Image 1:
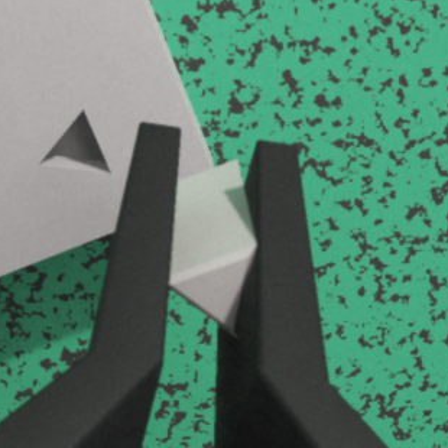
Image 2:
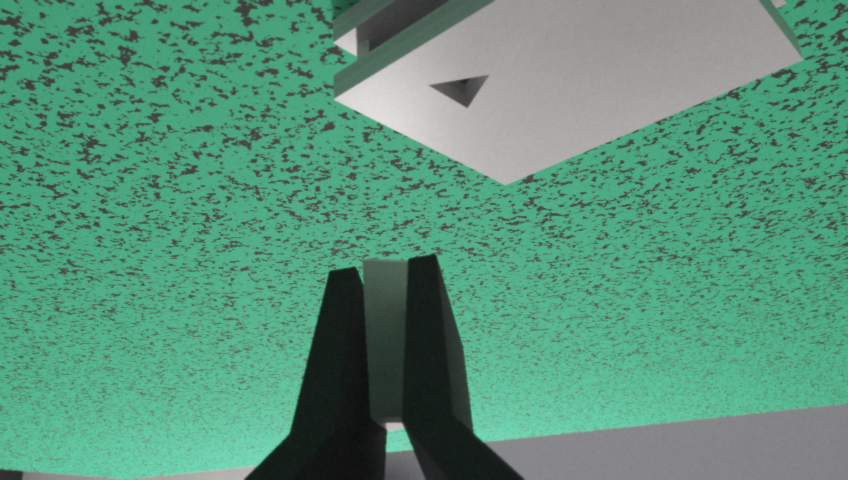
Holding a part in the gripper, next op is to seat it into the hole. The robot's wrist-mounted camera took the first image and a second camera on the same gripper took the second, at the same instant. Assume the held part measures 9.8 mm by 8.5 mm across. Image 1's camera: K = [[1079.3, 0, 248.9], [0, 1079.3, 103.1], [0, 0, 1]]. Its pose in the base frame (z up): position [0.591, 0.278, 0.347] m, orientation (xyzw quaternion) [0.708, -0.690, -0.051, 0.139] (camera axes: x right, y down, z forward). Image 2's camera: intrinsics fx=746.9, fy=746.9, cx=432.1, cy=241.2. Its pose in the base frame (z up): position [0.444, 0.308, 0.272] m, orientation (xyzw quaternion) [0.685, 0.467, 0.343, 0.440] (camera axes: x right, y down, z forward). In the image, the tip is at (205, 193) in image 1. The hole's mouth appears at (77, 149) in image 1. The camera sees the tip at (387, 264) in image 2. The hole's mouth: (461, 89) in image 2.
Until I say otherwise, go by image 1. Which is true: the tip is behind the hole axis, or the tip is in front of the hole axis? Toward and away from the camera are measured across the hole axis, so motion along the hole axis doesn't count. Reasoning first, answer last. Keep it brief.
Image 1: tip at (205, 193), hole at (77, 149)
Image 2: tip at (387, 264), hole at (461, 89)
Let g be the gap along the axis, d the offset away from image 1's camera, and s the offset to the right in image 1
s ≈ 15.7 mm
In image 1 it looks 3.6 mm out along the axis: 0.31 g + 0.94 d - 0.16 s = 3.6
In image 2 it looks 26.1 mm out along the axis: 0.83 g - 0.52 d + 0.17 s = 26.1
Solving: g = 26.8 mm, d = -2.3 mm
=> in front
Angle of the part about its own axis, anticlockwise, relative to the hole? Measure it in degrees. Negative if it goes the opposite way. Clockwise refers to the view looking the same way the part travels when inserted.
-31
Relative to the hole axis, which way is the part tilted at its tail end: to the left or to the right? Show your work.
Tip at (205, 193)
20 mm back along its center line: (214, 266)
If it were straight, that would be at (221, 263)
The difference has a component of 7.4 px to the left
At about 10.17 px/mm, that's 7.4 / 10.17 = 0.7 mm
Its tail end leans asin(0.7 / 20) = 2° that way, so its tip points to the right
=> left
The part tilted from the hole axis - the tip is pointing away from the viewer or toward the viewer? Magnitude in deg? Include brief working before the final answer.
If it were straight, the part would be seen about 21° from end-on
It's seen about 21° from end-on
Its tail end leans 21 - 21 = 0°
=> 0°
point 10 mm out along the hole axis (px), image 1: (75, 173)
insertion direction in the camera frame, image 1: [-0.12, -0.27, 0.96]
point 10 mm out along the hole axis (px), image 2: (466, 143)
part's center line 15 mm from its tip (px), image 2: (393, 356)
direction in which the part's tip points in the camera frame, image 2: [-0.09, -0.91, 0.40]
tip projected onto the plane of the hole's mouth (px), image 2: (381, 120)
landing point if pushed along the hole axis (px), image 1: (190, 127)
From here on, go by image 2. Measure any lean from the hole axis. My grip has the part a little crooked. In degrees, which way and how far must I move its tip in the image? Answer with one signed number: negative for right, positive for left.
-2°
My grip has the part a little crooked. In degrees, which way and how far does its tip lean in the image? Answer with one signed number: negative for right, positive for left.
2°
